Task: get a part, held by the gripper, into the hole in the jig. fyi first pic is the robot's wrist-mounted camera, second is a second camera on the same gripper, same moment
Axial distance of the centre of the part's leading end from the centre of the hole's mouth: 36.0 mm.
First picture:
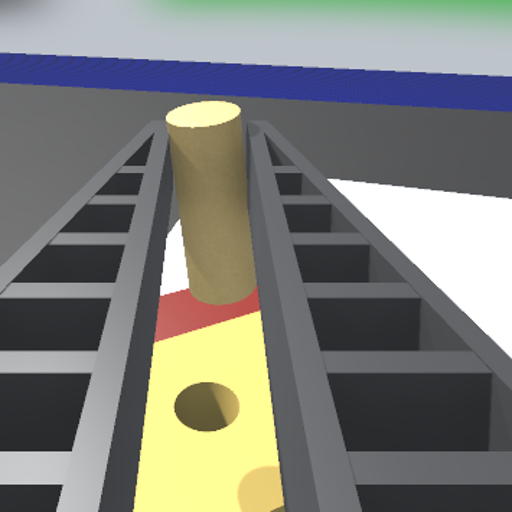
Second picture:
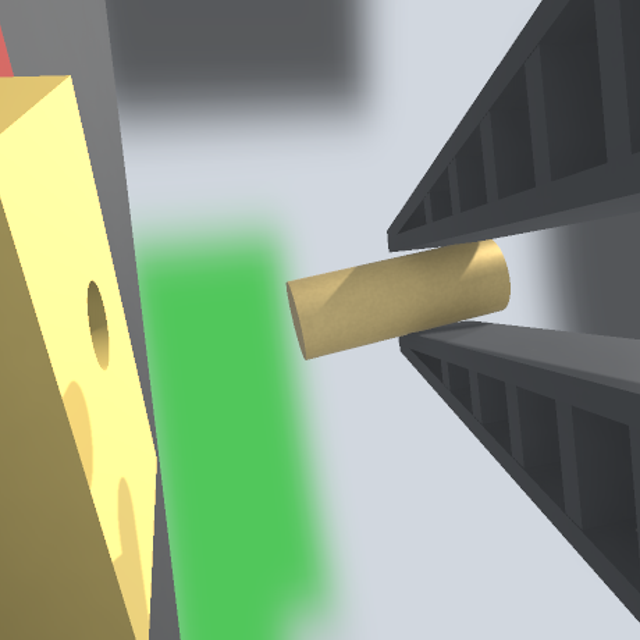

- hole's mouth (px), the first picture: [206, 405]
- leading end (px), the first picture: [222, 283]
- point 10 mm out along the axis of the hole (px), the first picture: [206, 373]
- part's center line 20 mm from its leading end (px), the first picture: [214, 208]
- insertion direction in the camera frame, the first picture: [0.00, 0.96, 0.29]
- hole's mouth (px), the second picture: [99, 325]
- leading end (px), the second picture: [296, 321]
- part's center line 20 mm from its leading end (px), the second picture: [391, 298]
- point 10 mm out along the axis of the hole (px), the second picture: [156, 318]
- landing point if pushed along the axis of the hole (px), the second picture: [101, 346]
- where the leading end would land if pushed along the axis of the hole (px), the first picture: [222, 407]
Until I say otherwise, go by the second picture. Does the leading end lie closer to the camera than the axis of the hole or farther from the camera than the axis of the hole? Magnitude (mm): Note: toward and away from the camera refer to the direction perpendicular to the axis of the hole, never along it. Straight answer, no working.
0.3 mm closer
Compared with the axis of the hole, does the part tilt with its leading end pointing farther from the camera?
yes
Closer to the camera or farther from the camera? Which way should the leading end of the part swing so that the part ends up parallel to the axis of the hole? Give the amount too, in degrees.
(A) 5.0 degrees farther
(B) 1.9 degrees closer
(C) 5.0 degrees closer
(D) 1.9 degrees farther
B
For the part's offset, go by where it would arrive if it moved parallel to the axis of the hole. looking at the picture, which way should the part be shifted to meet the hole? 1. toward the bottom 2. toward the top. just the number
2
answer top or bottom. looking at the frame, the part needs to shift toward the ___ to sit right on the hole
top
